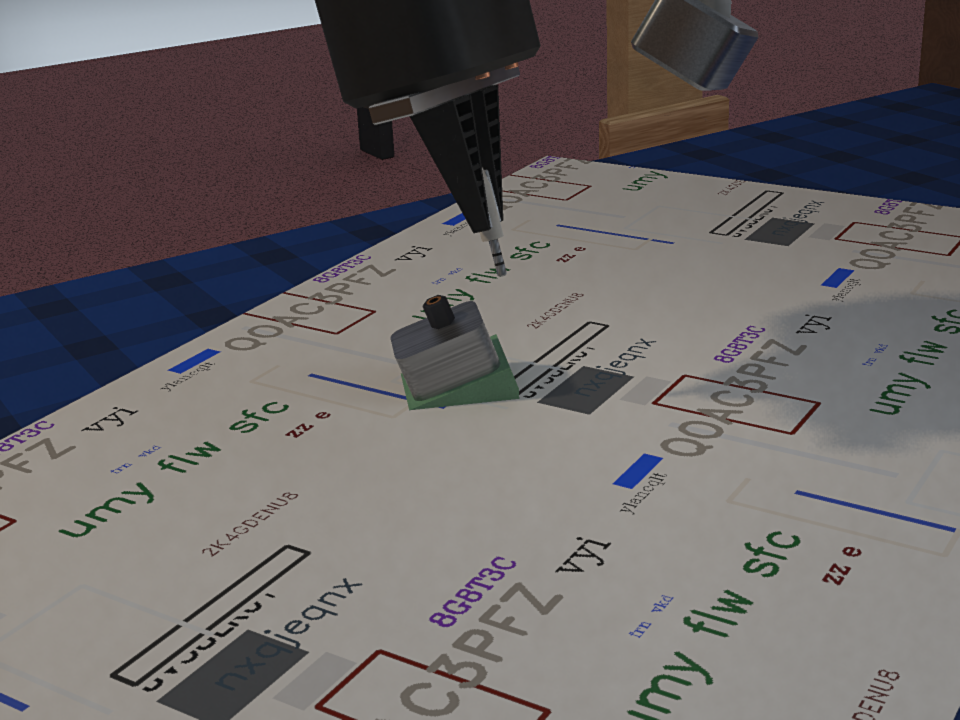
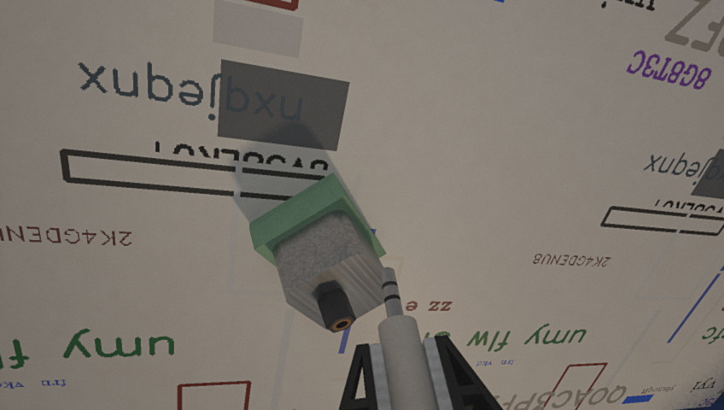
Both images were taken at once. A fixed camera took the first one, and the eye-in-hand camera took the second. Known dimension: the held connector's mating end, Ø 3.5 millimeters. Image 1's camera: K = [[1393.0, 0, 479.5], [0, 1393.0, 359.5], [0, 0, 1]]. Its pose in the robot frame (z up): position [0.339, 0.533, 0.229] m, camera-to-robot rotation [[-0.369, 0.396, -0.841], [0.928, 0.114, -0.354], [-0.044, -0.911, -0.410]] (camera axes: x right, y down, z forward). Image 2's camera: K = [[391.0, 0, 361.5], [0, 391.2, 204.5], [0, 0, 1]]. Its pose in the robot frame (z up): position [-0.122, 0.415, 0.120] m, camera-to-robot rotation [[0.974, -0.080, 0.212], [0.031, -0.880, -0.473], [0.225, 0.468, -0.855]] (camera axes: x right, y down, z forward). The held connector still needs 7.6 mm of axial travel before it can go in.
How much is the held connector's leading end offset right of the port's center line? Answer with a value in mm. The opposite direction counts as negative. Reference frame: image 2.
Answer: 16.3
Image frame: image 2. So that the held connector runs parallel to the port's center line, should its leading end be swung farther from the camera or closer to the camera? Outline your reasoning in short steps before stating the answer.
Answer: If it were straight, the held connector would be seen about 60° from end-on
It's seen about 54° from end-on
Its tail end leans 60 - 54 = 6° closer to the camera, so its leading end points farther from the camera
Answer: Closer
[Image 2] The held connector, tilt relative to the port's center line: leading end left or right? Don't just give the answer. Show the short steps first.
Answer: Leading end at x=386, y=270
30 mm back along its center line: x=413, y=408
If it were straight, that would be at x=452, y=398
The difference has a component of 40.5 px left
At about 5.58 px/mm, that's 40.5 / 5.58 = 7.3 mm
Its tail end leans asin(7.3 / 30) = 14° that way, so its leading end points right
Answer: Right
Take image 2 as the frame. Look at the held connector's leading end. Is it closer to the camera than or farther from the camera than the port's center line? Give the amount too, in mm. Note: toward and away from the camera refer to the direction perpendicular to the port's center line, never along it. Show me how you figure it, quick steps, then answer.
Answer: Image 2: leading end at x=386, y=270, port at x=341, y=324
Image 1: leading end at x=502, y=275, port at x=433, y=300
Let g be the gap along the axis, d the offset away from image 2's camera, and s the offset to the right in image 2
s ≈ 16.3 mm
In image 2 it looks -7.3 mm out along the axis: 0.9 g + 0.44 d - 0.03 s = -7.3
In image 1 it looks 26.3 mm across the axis (right is positive): -0.97 d - 0.23 s = 26.3
Solving: g = 7.6 mm, d = -31.0 mm
Answer: 31.0 mm closer
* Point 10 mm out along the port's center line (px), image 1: x=423, y=277
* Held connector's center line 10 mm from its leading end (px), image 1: x=495, y=249
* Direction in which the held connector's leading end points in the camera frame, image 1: [0.26, 0.94, 0.21]
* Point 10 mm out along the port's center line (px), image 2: x=353, y=355
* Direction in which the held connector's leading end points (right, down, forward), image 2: [-0.11, -0.69, 0.71]
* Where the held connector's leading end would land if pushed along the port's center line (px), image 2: x=374, y=245
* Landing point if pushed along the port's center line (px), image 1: x=509, y=293
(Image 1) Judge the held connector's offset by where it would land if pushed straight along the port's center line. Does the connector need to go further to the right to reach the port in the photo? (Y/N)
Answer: N
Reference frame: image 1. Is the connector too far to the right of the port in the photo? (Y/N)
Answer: Y
